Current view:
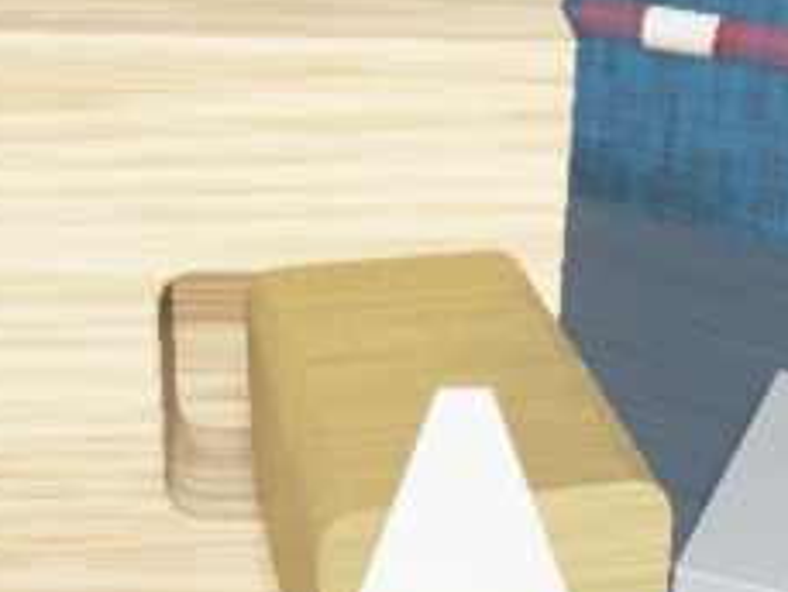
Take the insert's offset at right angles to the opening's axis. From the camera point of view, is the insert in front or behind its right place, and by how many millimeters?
In front, 3 mm
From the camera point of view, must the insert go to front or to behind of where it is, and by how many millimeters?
To behind, 3 mm
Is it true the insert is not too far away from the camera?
Yes
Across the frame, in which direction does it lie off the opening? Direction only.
right
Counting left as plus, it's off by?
-10 mm
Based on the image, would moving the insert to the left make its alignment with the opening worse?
No
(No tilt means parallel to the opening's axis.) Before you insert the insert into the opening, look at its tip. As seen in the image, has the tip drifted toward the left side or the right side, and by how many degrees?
The left side, 8 degrees
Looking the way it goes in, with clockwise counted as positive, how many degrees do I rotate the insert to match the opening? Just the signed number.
+2
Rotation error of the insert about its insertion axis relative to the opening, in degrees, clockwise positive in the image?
-2
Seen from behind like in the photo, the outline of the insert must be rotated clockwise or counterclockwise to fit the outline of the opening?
clockwise
